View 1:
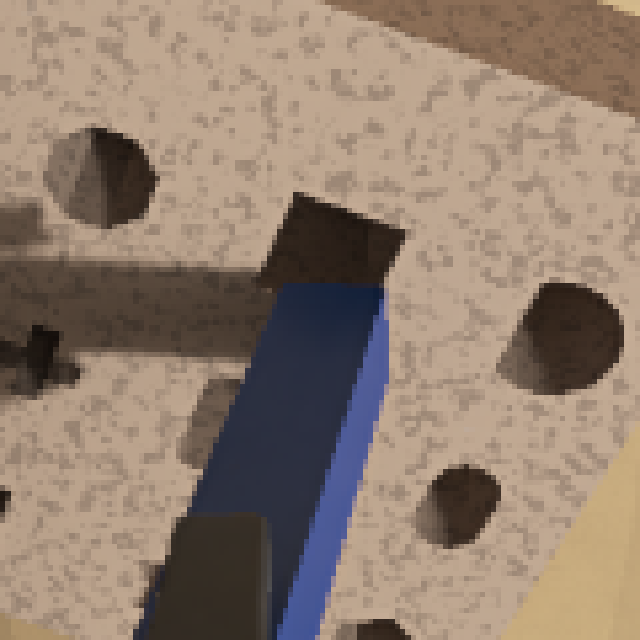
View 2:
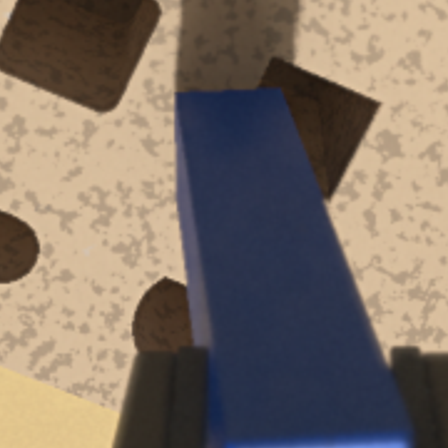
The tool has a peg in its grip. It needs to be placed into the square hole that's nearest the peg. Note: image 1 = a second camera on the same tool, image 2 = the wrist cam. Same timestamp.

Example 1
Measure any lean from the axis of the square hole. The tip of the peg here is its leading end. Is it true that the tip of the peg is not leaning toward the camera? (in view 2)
Yes
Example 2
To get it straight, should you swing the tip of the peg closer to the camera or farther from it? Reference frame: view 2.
closer
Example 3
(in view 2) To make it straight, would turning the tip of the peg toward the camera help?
Yes
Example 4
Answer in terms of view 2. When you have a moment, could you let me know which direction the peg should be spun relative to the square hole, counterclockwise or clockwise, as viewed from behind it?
Clockwise
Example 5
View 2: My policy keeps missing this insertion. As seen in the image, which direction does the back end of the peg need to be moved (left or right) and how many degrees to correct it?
Left, 6 degrees
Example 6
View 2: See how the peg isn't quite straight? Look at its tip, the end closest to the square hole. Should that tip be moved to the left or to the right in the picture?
Right
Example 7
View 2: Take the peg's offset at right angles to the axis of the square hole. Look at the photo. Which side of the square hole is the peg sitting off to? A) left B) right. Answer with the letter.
A
